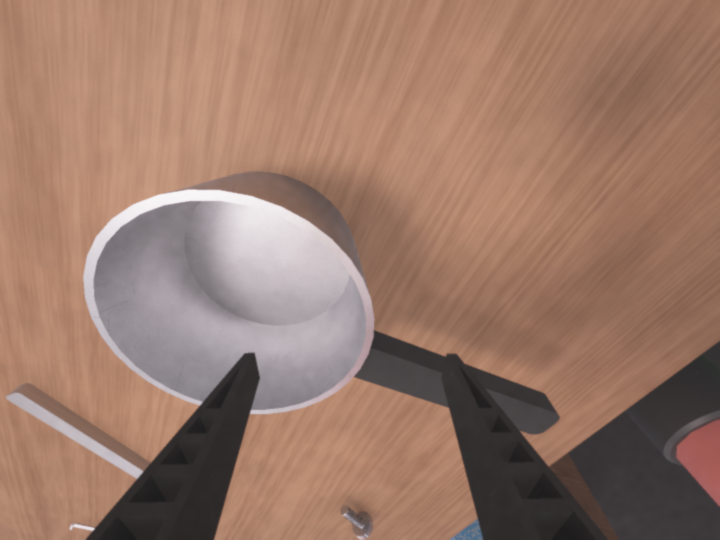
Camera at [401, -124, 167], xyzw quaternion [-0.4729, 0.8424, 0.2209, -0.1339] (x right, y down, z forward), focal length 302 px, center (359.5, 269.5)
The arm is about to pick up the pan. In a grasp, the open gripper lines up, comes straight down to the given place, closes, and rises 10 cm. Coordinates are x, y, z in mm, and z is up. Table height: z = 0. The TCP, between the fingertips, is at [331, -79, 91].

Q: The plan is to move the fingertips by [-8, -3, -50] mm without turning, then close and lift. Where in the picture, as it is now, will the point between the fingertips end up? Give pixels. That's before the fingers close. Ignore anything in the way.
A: [366, 297]

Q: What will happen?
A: It's held firmly, and lifts cleanly.

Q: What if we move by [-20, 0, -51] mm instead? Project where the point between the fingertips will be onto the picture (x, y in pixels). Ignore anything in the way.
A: [372, 314]

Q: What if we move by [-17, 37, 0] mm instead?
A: [295, 424]

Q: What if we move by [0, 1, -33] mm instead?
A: [350, 310]

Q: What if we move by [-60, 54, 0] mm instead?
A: [322, 482]

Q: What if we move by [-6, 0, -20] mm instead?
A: [359, 337]

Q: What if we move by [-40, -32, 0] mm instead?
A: [475, 396]

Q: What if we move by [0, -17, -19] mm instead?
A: [388, 312]
